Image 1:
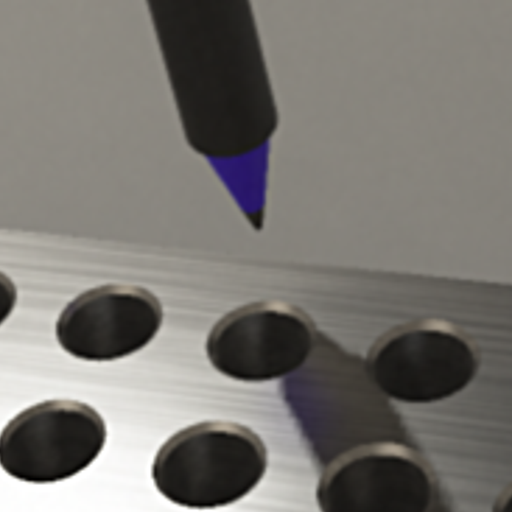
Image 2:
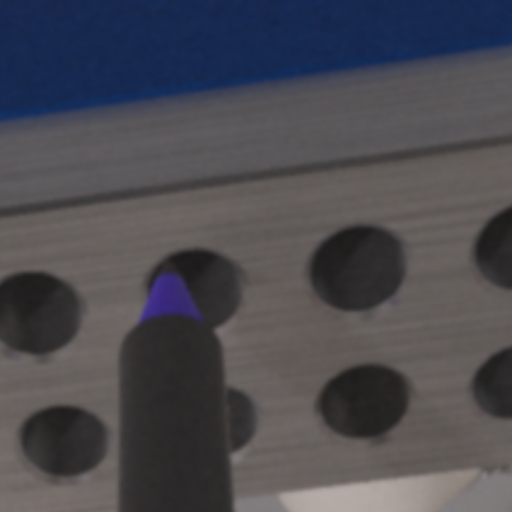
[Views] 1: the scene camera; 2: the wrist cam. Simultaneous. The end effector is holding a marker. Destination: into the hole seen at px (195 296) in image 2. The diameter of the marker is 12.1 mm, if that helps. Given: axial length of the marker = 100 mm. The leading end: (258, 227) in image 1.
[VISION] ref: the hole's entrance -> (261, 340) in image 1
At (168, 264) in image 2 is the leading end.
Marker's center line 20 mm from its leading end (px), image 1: (228, 115)
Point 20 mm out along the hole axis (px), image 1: (237, 229)
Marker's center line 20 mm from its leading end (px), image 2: (171, 366)
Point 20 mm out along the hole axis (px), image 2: (202, 385)
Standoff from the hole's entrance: 10 mm
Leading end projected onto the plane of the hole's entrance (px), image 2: (166, 223)
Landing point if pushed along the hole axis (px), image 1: (269, 279)
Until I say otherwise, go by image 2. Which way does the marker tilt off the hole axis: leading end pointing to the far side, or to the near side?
Near side
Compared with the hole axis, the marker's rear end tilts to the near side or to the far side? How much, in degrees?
Far side, 3°
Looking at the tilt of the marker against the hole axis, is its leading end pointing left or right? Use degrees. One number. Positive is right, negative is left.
1
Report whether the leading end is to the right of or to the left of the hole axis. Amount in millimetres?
Left, 3 mm
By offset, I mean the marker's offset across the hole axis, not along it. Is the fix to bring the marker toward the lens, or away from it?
Away from the lens, 11 mm.
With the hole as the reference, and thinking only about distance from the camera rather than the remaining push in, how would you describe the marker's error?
Closer to the camera than the target
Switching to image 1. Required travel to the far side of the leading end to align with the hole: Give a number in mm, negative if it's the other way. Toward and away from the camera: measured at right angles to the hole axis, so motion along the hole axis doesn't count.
-11
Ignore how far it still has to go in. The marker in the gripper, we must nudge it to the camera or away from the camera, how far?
To the camera, 11 mm.
